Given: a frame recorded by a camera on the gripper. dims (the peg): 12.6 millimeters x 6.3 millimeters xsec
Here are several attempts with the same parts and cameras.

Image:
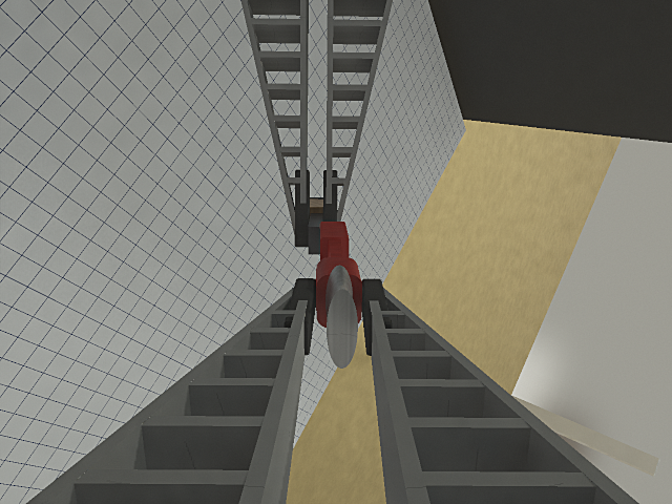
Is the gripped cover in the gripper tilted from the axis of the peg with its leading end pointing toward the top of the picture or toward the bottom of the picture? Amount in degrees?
up, 1.3 degrees
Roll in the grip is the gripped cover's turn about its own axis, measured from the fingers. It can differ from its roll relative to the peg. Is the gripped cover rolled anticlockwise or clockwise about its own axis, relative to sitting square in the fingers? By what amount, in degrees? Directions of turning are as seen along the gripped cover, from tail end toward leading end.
clockwise, 0.1 degrees
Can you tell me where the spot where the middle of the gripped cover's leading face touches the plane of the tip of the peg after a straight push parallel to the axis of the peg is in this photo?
[332, 240]
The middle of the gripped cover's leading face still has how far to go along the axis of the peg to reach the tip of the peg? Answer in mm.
1 mm

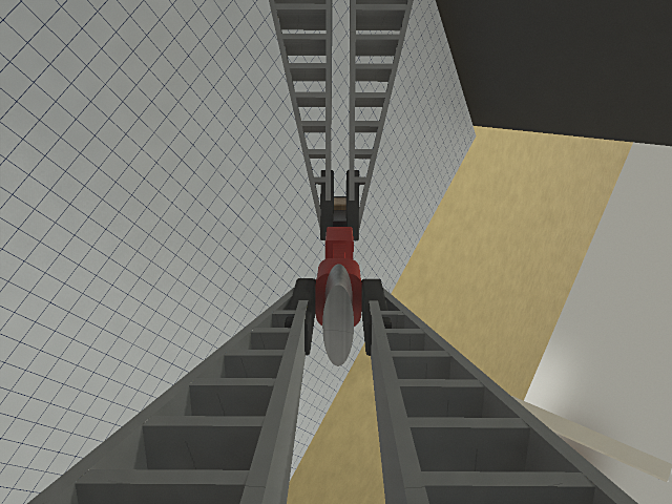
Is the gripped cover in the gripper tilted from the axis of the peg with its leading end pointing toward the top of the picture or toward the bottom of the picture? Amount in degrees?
0.0 degrees
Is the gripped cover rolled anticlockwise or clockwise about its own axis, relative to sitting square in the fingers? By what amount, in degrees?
0.0 degrees
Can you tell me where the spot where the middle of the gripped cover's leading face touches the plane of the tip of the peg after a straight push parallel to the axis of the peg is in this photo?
[339, 234]
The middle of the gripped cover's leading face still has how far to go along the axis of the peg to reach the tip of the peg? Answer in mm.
Hard to tell when looking along the axis: roughly 5 to 30 mm. A side view would settle it.

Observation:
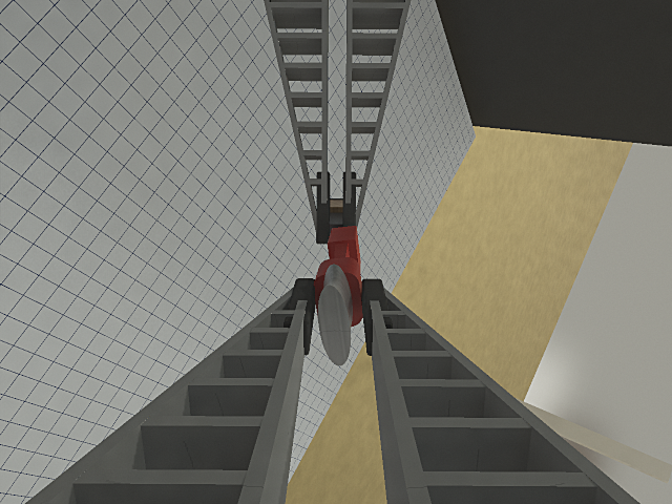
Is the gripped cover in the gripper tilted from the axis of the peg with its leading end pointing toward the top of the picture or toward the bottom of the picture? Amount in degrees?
0.0 degrees
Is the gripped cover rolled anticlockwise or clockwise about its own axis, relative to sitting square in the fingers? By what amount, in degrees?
anticlockwise, 7.4 degrees
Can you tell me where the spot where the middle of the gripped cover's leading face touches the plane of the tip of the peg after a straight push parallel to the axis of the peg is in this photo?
[345, 236]
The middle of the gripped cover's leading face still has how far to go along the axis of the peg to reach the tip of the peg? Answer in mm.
Hard to tell when looking along the axis: roughly 0 to 24 mm. A side view would settle it.

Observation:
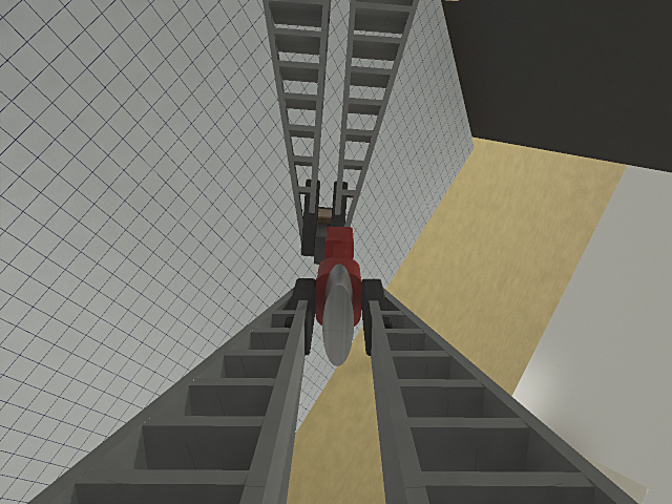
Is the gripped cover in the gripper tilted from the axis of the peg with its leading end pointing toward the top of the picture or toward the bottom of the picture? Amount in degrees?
0.0 degrees
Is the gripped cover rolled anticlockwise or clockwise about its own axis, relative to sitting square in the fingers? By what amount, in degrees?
clockwise, 1.0 degrees
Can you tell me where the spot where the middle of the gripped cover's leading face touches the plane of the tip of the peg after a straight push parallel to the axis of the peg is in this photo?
[339, 245]
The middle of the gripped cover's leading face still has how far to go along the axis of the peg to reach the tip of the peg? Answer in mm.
1 mm

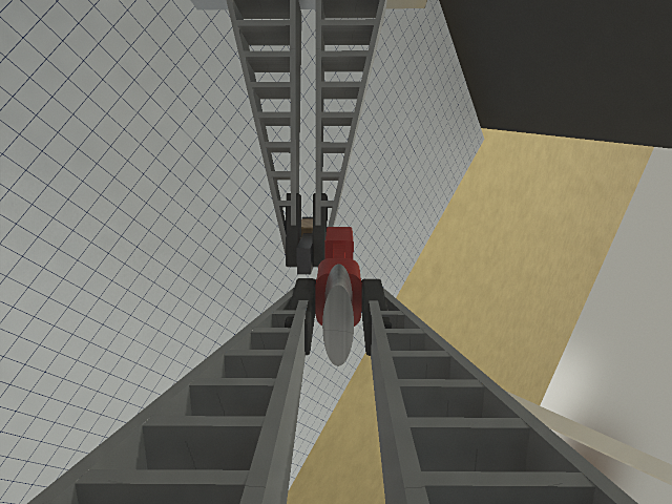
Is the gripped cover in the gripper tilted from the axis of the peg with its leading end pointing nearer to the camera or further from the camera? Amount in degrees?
further, 0.9 degrees
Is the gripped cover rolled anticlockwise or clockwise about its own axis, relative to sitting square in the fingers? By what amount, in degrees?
0.0 degrees
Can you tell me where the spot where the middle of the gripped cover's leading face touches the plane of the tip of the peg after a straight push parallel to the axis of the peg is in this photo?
[340, 241]
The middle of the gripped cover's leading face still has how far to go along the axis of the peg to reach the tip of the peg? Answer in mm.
7 mm

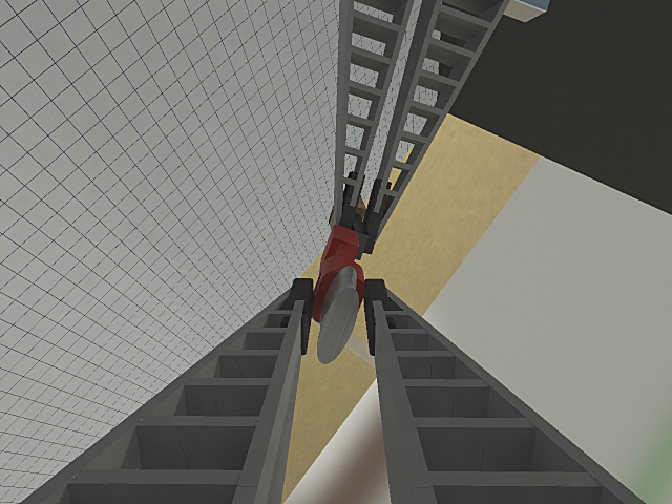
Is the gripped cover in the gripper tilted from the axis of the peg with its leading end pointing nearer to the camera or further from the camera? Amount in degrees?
further, 9.7 degrees
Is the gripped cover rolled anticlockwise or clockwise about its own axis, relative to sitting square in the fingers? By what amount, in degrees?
clockwise, 19.5 degrees
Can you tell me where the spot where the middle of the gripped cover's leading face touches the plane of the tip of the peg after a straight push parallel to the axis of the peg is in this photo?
[337, 241]
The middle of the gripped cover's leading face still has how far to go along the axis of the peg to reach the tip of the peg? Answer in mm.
5 mm

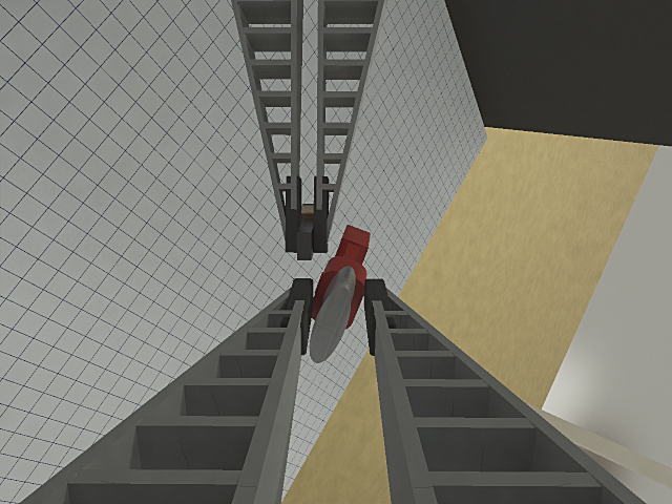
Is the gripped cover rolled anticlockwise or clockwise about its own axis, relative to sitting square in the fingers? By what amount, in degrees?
clockwise, 19.7 degrees
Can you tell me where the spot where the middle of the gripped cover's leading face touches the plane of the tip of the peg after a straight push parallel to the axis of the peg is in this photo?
[352, 246]
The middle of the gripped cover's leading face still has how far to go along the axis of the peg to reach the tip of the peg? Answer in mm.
1 mm

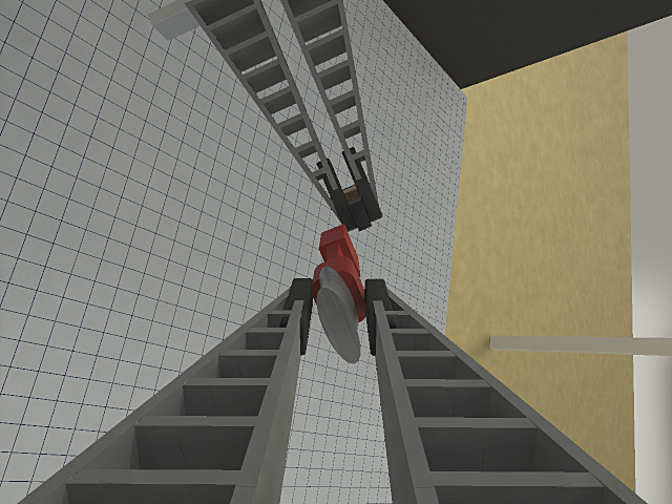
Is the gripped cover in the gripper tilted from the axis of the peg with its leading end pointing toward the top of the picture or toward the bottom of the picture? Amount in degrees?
up, 3.4 degrees
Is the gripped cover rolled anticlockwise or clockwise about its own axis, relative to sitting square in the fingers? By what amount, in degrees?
anticlockwise, 22.4 degrees
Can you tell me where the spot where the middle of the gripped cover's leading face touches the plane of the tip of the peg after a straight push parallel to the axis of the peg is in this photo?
[339, 242]
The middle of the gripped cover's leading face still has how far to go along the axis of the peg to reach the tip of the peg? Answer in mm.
Hard to tell when looking along the axis: roughly 0 to 14 mm. A side view would settle it.
